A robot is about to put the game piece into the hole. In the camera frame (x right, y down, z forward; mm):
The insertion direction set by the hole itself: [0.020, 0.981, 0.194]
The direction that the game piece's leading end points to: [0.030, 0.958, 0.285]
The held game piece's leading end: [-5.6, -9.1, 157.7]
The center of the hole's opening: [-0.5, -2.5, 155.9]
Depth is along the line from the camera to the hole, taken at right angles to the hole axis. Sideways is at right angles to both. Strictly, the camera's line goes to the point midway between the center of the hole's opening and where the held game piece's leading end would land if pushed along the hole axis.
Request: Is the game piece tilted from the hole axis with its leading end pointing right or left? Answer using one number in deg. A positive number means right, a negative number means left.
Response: 0.7

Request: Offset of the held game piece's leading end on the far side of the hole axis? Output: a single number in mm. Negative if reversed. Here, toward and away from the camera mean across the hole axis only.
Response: 3.2

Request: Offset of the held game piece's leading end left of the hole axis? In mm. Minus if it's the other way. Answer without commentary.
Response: 4.9

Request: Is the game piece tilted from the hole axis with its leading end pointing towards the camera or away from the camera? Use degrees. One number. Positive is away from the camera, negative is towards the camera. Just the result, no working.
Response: 5.4
